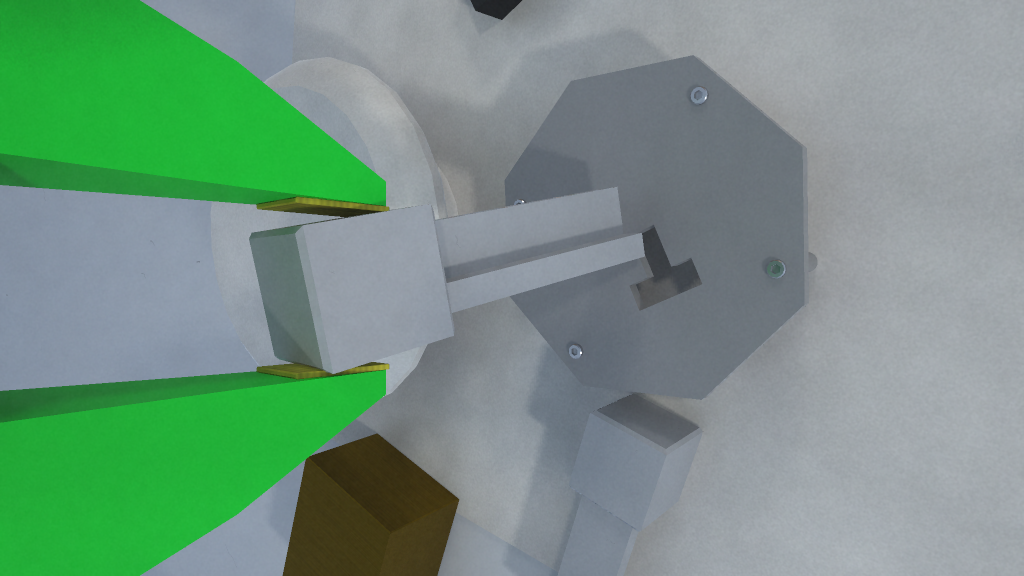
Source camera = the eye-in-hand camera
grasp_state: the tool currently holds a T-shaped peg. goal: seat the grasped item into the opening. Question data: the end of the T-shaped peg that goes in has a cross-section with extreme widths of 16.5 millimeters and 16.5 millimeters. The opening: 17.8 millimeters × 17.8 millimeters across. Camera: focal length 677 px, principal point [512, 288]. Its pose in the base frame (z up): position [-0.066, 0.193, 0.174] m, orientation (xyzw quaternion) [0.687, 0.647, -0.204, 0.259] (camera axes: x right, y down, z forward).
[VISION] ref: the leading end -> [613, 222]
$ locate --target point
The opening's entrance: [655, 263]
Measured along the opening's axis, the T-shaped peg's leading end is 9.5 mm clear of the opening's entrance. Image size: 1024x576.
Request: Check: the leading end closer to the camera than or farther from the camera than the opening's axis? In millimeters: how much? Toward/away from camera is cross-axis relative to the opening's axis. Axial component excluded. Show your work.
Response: Leading end at [613, 222], opening at [655, 263]
Gap along the axis ≈ 9.5 mm
Pushed straight in, it lands at [632, 222]
Its miss has a component of 20.5 px farther from the camera
Scale that way ≈ 3.7 px/mm
Offset = 20.5 / 3.7 = 5.5 mm
Answer: 5.5 mm farther
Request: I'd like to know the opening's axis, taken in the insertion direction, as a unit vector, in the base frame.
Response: [0.00, 0.00, -1.00]
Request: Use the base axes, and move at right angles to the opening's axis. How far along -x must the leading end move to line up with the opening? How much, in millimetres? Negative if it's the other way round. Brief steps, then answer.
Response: Move down in the image ≈ 10.7 mm, along [1.00, 0.01, 0.00]
Move farther from the camera ≈ -5.5 mm, along [0.01, -1.00, 0.00]
x: 10.7 × 1.0 + -5.5 × 0.01 = 10.6 mm
Answer: -10.6
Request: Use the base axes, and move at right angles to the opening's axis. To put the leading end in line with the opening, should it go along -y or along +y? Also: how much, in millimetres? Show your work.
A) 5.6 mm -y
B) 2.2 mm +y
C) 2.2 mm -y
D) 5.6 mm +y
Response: Move down in the image ≈ 10.7 mm, along [1.00, 0.01, 0.00]
Move farther from the camera ≈ -5.5 mm, along [0.01, -1.00, 0.00]
y: 10.7 × 0.01 + -5.5 × -1.0 = 5.6 mm
Answer: D
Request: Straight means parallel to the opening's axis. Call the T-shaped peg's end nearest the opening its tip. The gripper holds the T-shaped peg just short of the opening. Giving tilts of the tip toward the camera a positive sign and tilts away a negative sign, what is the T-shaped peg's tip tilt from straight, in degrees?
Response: +13°
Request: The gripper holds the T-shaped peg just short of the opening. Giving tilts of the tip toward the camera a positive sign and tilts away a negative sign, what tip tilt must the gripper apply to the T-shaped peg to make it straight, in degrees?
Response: -13°
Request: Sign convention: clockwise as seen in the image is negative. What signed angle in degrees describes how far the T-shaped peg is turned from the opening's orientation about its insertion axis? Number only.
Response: -21
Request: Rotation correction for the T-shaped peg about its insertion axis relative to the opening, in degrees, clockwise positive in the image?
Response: -21
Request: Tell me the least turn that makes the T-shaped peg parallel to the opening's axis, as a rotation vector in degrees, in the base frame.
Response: [-13, -7, 0]
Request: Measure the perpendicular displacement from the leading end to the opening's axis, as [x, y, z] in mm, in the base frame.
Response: [10.6, 5.6, 0.0]
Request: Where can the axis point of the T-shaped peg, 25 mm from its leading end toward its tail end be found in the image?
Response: [534, 241]
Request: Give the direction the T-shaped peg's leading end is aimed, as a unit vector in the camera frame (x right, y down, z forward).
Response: [0.76, -0.22, 0.61]
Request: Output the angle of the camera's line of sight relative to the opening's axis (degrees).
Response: 26
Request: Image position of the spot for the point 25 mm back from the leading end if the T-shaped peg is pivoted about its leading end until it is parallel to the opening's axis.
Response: [553, 224]
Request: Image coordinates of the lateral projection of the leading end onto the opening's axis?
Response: [637, 266]
